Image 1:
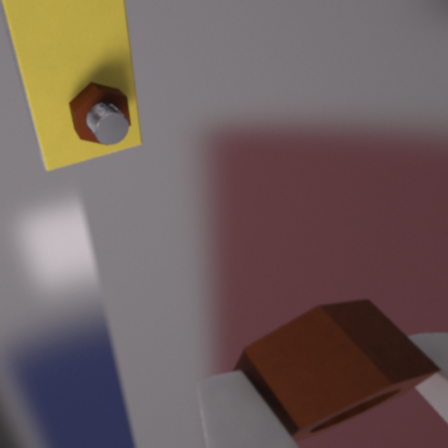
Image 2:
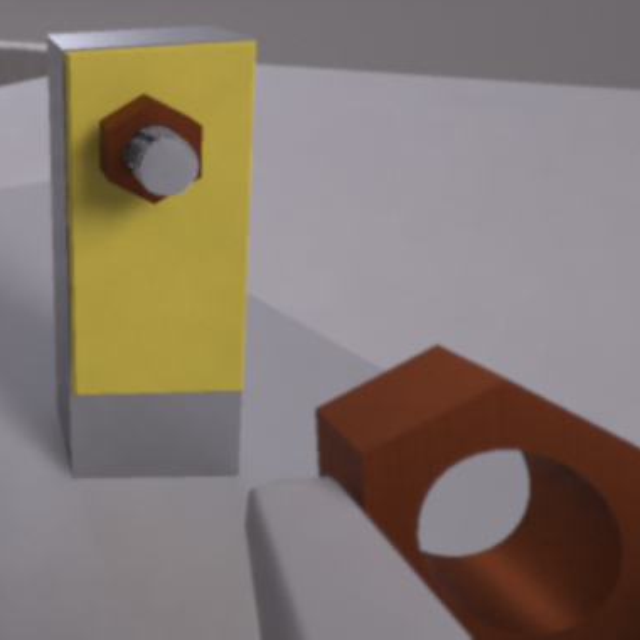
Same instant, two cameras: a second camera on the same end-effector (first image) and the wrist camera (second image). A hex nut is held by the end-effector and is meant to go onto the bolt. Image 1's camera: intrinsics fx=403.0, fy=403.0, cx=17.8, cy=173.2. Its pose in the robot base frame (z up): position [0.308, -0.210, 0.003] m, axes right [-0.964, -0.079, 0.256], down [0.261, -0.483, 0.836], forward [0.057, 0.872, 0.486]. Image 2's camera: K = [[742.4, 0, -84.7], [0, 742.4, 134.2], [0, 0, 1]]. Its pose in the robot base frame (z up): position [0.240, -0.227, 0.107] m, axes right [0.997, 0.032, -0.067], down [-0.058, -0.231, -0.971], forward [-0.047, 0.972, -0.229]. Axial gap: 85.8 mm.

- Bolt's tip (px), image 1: (112, 129)
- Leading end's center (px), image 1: (294, 338)
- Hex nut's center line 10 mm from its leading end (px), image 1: (352, 410)
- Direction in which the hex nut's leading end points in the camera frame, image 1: [-0.28, -0.65, 0.71]
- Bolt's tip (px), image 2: (168, 168)
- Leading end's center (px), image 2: (443, 478)
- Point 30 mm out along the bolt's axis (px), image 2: (220, 221)
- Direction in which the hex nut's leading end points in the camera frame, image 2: [0.19, 0.03, 0.98]
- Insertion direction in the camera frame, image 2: [0.06, -0.23, 0.97]
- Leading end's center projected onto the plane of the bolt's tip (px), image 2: (166, 177)
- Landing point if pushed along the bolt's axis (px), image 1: (113, 124)
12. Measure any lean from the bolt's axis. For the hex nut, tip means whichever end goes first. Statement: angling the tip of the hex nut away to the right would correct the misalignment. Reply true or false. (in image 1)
true
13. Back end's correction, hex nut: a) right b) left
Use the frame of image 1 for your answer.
b
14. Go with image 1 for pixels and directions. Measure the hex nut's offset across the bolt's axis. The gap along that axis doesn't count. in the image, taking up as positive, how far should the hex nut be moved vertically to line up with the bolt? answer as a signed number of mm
-2.0 mm
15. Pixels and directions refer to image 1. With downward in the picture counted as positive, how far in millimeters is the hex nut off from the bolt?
-2.0 mm
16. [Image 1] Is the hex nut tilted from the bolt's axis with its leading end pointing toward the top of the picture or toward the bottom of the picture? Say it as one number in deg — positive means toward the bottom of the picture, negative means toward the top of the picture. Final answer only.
-13
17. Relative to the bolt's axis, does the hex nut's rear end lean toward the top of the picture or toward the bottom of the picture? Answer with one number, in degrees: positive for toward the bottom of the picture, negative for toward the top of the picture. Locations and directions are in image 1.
13
